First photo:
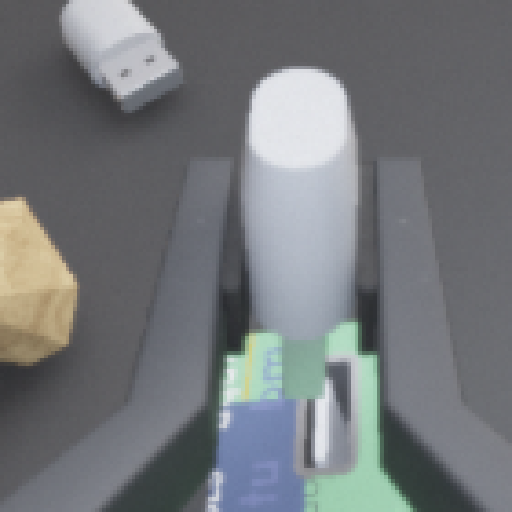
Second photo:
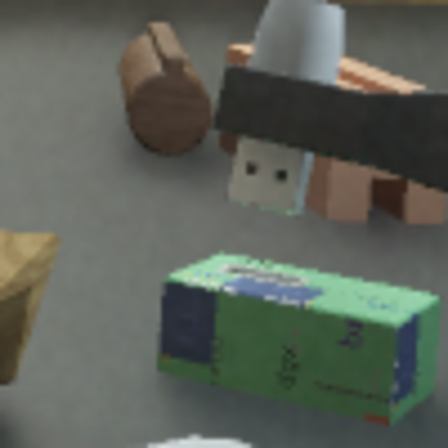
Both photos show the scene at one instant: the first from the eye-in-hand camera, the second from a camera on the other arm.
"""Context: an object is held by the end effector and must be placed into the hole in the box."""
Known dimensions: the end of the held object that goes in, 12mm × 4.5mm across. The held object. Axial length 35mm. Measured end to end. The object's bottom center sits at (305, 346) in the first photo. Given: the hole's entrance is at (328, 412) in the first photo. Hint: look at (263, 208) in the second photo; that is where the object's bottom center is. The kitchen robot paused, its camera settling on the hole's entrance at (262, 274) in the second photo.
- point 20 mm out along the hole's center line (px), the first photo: (286, 295)
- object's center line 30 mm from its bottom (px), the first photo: (299, 153)
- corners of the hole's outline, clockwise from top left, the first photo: (308, 364), (351, 360), (349, 465), (302, 469)
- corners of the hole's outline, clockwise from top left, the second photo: (221, 270), (233, 265), (303, 279), (292, 284)
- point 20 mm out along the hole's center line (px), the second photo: (272, 152)
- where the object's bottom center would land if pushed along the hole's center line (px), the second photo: (258, 274)
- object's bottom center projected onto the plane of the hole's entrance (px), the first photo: (327, 406)
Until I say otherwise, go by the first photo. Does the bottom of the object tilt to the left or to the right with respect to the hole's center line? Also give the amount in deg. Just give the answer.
left, 10 degrees
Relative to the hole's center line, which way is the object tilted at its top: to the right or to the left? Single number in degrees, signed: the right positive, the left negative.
10
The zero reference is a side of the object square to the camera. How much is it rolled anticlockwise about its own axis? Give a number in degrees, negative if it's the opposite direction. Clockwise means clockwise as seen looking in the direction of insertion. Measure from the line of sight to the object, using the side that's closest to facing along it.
-3
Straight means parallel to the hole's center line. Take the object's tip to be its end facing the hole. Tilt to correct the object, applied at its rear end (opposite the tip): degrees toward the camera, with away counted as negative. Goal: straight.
-7°
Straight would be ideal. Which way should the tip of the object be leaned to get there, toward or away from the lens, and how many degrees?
Toward the lens, 7°
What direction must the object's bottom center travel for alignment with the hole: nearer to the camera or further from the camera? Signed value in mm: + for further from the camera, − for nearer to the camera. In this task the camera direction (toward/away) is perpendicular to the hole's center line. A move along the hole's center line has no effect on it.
-0.7
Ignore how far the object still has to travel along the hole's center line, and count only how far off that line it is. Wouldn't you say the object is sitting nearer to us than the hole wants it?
No
